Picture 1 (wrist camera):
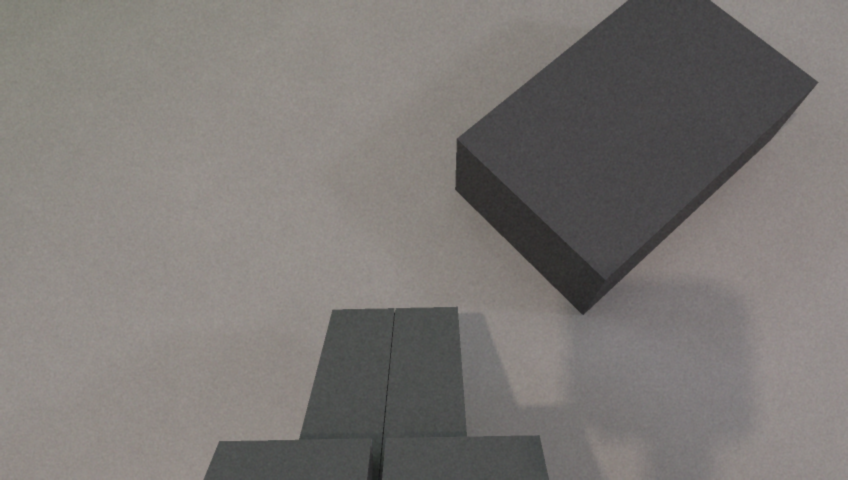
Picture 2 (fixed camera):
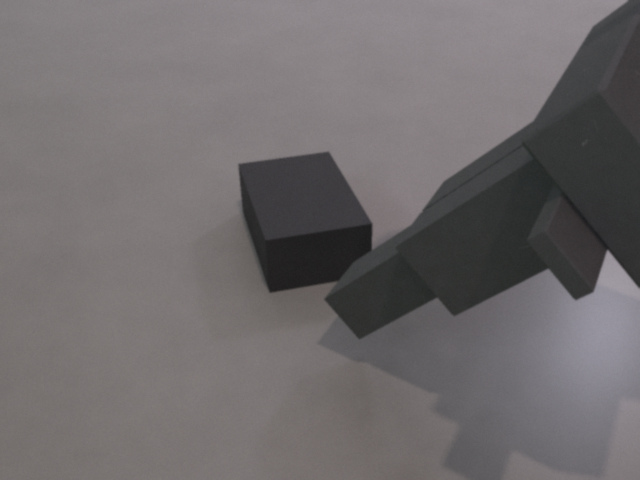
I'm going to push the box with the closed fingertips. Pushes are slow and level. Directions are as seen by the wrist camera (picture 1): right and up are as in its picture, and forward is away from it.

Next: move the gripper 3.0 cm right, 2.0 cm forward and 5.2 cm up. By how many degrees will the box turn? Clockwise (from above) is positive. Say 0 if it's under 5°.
17
